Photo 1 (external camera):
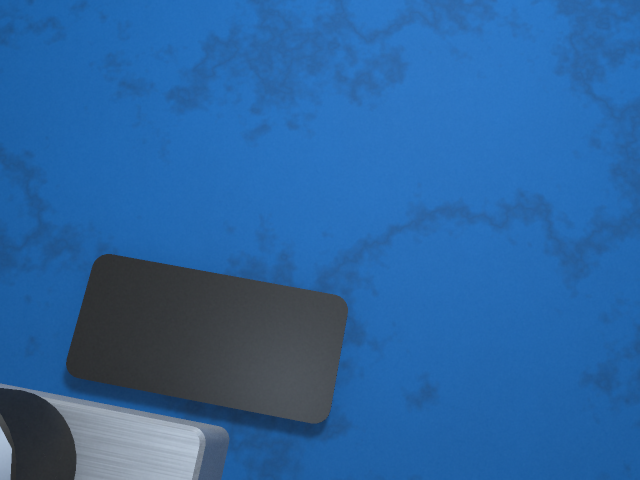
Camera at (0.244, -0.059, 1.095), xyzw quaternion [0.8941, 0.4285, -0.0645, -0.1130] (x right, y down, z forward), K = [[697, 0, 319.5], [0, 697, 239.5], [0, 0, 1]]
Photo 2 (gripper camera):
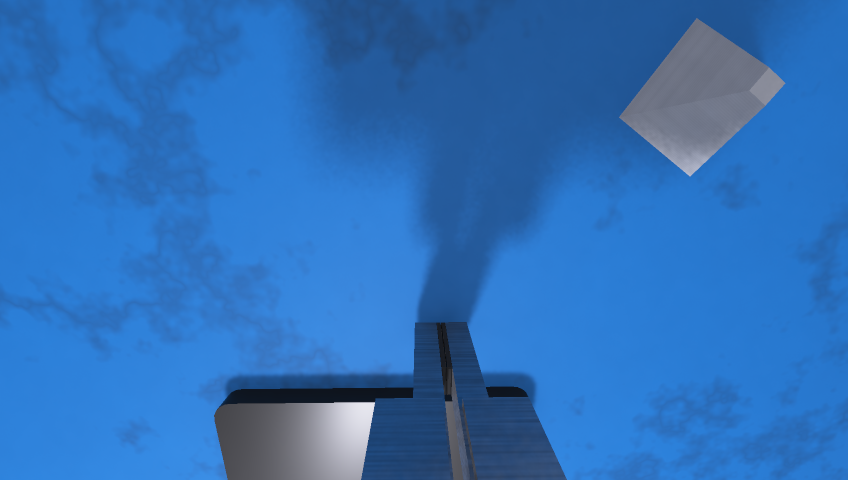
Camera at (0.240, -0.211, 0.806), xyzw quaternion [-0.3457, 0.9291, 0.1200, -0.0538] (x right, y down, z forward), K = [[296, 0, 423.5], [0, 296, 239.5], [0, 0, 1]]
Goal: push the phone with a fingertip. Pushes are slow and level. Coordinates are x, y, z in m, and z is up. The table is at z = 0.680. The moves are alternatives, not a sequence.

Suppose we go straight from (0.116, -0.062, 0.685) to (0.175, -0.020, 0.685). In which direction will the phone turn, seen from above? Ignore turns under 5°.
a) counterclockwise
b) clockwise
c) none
c

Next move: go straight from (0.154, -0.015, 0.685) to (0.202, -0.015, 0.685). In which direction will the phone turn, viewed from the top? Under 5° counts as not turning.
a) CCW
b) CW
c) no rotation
b

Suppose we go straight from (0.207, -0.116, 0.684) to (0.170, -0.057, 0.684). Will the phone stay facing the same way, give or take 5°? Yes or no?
No

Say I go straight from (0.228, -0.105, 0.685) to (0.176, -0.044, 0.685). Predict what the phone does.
It slides, and turns counterclockwise by about 35° (seen from above).
